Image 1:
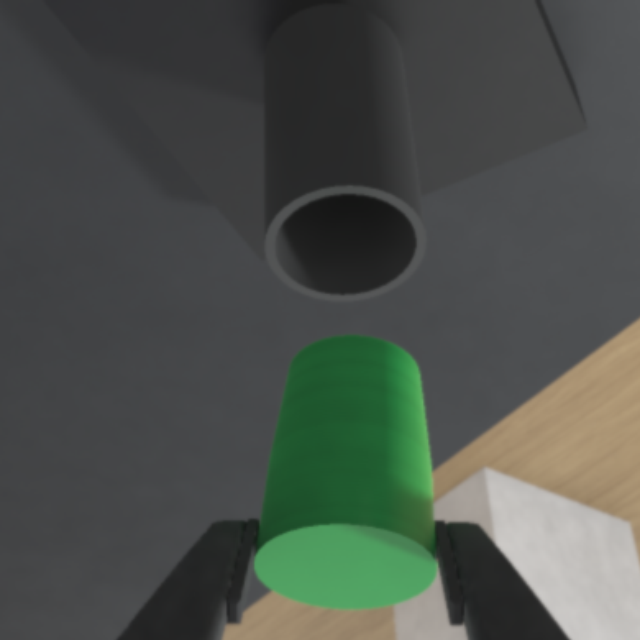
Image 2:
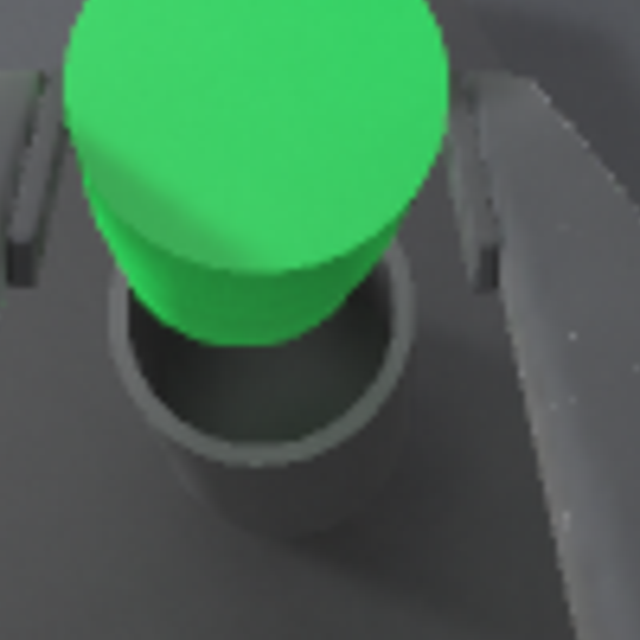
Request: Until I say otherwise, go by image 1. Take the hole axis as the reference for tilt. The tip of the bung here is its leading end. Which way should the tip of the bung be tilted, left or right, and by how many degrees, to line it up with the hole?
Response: Left, 5 degrees
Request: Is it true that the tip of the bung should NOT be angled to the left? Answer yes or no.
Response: no
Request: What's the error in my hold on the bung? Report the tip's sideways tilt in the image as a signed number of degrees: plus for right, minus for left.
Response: 5°
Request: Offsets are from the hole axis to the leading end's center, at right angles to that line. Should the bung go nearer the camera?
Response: Yes
